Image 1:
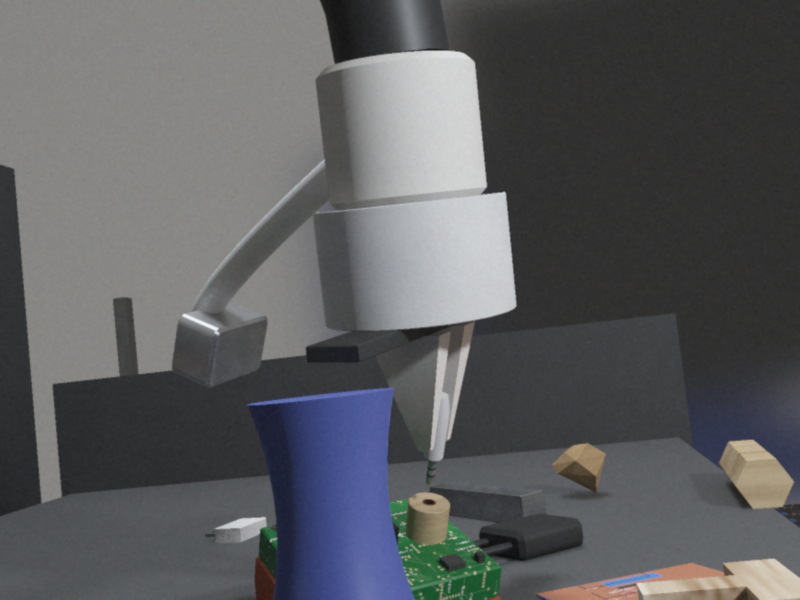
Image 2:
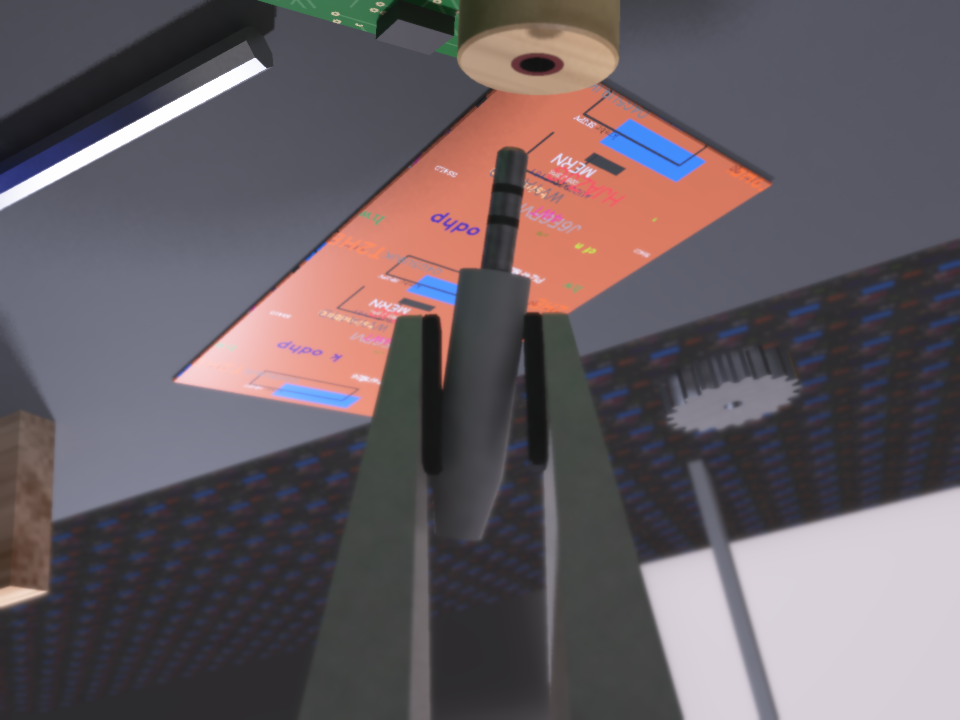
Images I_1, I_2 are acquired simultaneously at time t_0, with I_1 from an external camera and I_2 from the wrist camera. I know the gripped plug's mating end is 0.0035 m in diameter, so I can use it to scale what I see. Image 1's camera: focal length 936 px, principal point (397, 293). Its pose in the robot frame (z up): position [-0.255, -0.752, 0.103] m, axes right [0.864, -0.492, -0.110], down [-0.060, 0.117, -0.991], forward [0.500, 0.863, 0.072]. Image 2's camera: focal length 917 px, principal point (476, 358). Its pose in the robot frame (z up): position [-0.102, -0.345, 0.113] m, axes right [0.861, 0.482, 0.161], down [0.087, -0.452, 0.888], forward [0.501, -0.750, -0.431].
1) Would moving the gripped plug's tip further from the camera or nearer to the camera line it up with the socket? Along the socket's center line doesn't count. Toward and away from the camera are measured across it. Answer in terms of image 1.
Further
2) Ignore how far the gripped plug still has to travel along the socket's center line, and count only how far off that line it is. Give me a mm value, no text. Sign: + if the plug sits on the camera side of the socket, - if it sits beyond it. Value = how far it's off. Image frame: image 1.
2
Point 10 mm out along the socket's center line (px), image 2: (534, 151)
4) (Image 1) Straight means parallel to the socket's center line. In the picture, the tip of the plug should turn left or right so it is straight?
right
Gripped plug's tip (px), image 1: (429, 483)
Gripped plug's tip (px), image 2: (513, 149)
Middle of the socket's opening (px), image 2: (537, 64)
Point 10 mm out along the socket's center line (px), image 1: (431, 481)
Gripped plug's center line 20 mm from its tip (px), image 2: (487, 328)
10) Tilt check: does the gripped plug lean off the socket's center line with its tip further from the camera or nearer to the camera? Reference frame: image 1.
Further
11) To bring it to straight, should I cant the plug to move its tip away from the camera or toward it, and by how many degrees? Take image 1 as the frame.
Tip toward the camera, 7.6°
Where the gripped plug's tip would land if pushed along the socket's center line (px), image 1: (427, 504)
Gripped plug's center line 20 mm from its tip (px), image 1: (435, 443)
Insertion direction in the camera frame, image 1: [-0.09, 0.96, 0.27]
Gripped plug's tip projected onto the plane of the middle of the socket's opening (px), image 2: (516, 64)
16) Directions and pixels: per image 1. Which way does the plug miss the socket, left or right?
left
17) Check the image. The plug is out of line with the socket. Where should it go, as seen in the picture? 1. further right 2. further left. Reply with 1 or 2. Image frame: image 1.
1
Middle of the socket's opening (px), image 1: (429, 502)
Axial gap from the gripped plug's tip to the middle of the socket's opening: 10 mm
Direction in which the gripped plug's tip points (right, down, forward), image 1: [-0.11, 0.91, 0.39]
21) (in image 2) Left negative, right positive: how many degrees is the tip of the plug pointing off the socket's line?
6.3°
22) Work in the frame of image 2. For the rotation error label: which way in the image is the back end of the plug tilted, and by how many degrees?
Left, 6.3°
